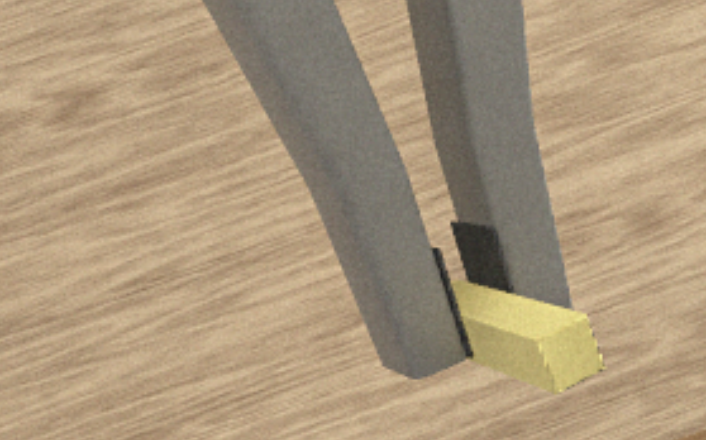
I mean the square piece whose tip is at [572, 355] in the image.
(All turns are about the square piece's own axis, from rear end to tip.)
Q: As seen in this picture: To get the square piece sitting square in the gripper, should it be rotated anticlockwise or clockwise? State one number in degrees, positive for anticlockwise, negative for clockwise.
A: -5
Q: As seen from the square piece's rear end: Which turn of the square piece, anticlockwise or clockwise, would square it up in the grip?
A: Anticlockwise
